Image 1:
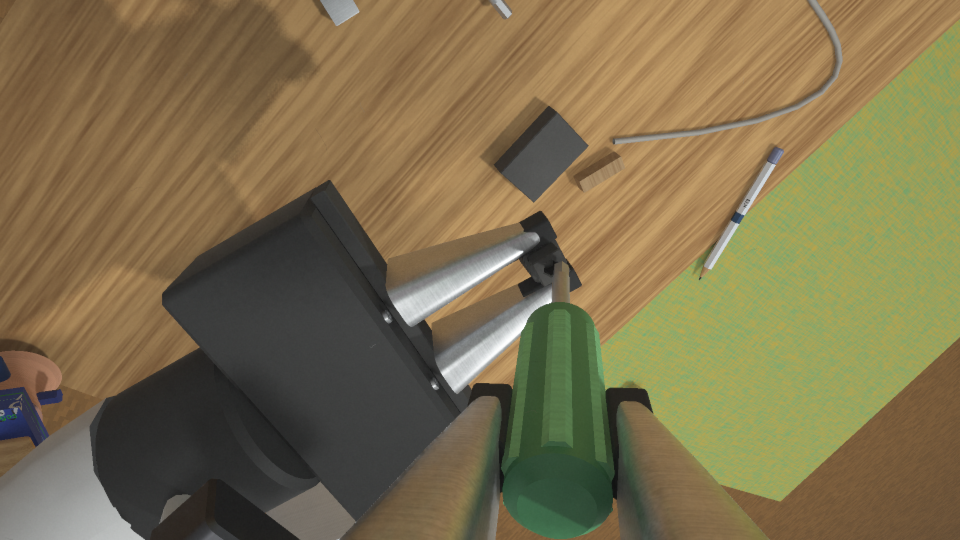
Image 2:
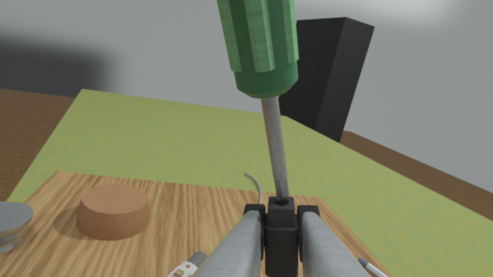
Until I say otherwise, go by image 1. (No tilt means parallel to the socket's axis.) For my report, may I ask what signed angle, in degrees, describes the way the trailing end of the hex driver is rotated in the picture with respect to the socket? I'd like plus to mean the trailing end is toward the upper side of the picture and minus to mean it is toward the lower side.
-3°

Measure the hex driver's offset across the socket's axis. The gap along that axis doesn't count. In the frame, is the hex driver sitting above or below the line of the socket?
Above

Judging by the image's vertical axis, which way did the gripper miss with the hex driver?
Up

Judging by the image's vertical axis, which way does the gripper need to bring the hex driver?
Down

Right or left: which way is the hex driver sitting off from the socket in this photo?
right

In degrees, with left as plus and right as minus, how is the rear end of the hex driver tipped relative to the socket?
+18°

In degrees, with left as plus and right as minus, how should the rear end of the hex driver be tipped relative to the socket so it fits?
-18°
